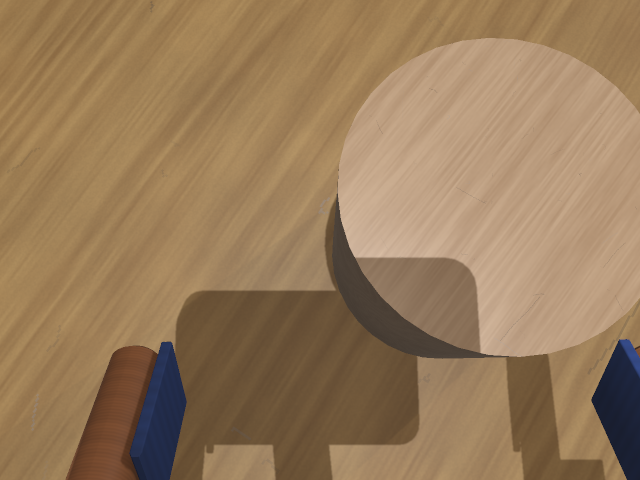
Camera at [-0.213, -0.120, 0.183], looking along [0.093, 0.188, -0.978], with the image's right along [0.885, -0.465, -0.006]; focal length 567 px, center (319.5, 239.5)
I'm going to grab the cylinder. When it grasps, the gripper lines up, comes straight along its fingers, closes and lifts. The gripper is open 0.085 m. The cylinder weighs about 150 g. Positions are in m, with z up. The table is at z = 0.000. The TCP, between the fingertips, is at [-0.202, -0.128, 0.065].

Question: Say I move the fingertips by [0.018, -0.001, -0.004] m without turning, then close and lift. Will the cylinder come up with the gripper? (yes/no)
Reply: no
